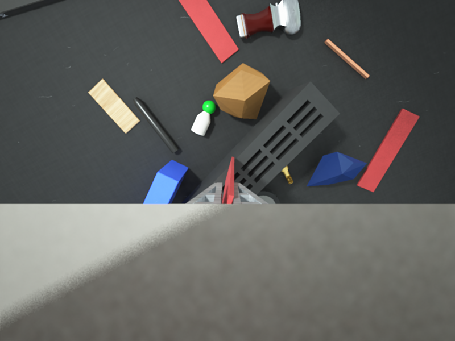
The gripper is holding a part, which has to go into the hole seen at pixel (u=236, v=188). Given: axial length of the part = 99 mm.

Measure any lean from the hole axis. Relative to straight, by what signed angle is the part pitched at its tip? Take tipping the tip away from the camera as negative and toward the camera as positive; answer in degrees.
-2°
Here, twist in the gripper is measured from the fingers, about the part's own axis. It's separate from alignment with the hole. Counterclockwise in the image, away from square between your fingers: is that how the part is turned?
No
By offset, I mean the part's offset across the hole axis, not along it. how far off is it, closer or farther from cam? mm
closer, 20 mm
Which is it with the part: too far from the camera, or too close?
Too close to the camera, 20 mm.
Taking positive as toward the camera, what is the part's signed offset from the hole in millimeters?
+20 mm
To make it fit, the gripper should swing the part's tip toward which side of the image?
Left
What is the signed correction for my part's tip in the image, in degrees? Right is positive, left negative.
-2°
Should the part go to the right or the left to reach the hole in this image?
The right
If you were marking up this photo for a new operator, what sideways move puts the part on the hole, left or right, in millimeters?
Right, 4 mm
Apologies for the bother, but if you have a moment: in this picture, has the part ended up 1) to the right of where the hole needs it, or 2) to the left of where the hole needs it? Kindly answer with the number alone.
2
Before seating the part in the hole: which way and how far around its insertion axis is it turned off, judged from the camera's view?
counterclockwise 28°
